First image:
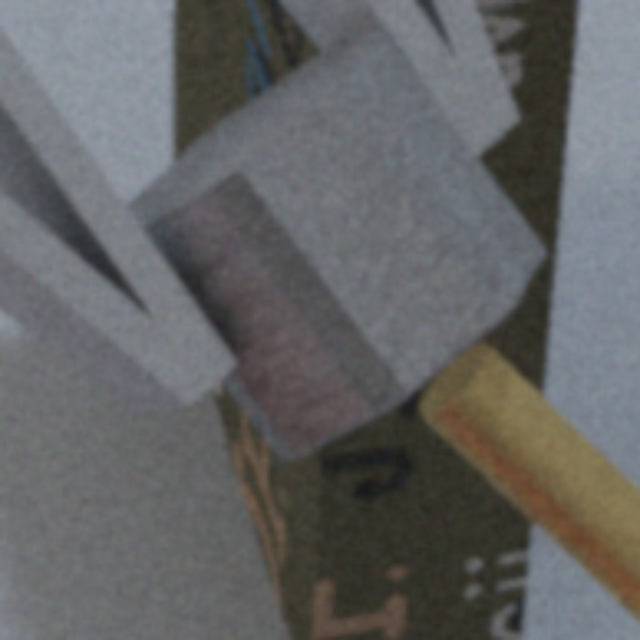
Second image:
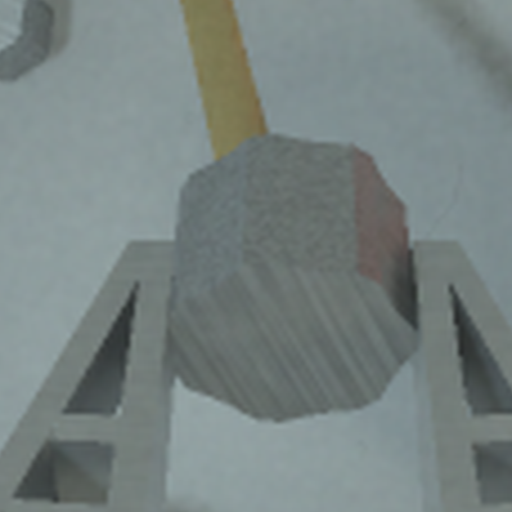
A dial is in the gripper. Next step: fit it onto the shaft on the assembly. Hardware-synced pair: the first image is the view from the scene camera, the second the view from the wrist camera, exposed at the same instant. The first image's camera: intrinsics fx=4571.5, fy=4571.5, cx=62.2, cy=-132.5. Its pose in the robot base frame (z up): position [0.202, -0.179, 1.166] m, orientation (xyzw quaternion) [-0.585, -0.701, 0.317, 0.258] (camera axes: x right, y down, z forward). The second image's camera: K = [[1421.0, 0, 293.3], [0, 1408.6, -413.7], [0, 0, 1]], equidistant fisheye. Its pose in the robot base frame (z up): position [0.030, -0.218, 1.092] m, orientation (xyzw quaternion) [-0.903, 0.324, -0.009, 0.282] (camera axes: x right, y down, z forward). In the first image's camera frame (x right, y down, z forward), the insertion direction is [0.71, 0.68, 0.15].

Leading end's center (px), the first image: (408, 353)
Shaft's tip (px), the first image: (453, 379)
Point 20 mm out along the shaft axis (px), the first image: (217, 154)
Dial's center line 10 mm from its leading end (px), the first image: (308, 218)
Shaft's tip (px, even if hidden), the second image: (259, 216)
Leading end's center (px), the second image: (290, 215)
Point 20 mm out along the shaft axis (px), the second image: (299, 370)
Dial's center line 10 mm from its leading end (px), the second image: (290, 293)
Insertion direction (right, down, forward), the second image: [-0.18, -0.28, 0.94]
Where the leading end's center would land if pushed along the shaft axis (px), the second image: (282, 184)
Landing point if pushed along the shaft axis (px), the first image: (460, 402)

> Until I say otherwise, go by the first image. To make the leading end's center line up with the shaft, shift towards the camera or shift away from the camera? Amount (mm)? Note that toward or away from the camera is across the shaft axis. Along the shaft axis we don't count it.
4.2 mm away

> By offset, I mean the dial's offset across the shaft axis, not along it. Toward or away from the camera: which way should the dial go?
Away from the camera

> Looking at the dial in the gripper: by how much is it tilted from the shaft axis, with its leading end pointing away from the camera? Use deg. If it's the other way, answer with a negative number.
-4

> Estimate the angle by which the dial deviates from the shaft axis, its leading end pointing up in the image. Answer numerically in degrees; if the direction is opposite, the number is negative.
-10

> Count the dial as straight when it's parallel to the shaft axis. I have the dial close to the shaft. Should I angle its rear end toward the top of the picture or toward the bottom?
Bottom

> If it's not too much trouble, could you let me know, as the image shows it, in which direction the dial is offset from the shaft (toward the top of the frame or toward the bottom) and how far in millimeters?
Toward the bottom of the frame, 0.7 mm

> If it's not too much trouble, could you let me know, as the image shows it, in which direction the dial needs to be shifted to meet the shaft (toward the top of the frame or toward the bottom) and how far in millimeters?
Toward the top of the frame, 0.7 mm
